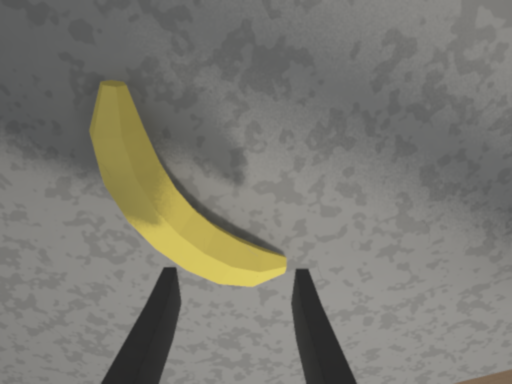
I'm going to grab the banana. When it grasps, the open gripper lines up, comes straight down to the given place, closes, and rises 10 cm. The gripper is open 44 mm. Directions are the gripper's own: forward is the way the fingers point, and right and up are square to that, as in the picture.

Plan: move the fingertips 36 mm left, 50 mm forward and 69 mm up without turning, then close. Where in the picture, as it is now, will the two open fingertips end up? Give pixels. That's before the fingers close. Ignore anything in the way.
(95, 69) and (206, 73)

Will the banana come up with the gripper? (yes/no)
no
